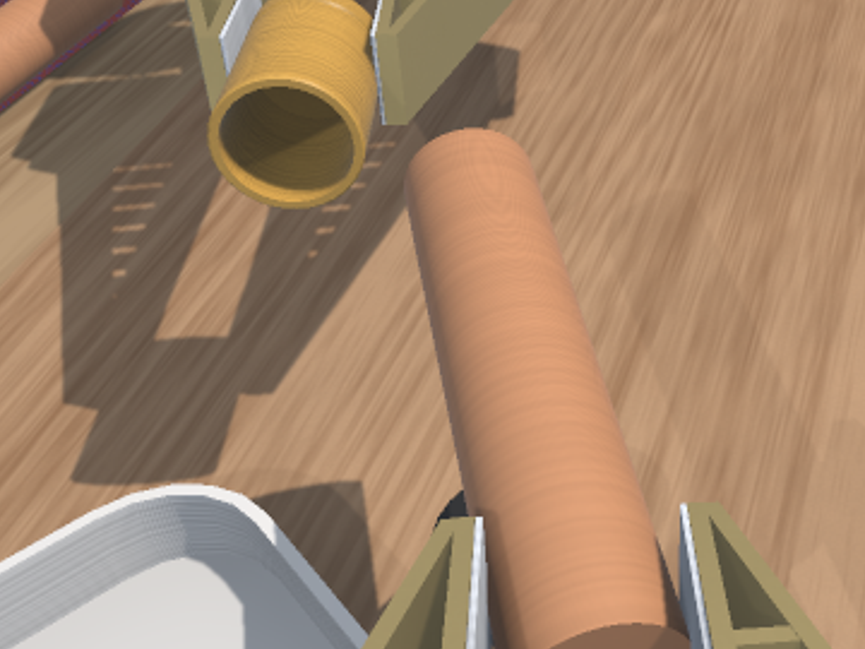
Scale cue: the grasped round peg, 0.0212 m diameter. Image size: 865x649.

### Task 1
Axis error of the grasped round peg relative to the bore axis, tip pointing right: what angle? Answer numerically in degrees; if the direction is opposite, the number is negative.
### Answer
-11

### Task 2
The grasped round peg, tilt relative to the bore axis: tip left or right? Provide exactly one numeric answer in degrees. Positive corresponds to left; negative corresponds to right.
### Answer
+11

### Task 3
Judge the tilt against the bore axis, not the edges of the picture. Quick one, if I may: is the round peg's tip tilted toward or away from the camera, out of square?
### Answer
Toward

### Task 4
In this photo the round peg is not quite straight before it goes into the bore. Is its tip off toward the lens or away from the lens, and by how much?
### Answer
Toward the lens, 3°

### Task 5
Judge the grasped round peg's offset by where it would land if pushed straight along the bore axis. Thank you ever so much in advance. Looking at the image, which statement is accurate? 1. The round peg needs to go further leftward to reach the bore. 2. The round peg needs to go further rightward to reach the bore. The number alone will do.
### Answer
1

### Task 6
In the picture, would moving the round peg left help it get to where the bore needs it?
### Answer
Yes
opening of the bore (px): (286, 145)
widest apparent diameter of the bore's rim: 138 px
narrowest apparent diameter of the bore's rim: 112 px
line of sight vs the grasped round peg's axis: 36 deg
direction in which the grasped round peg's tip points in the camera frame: [-0.30, -0.61, 0.73]
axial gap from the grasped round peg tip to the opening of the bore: 9 mm
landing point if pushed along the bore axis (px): (471, 157)
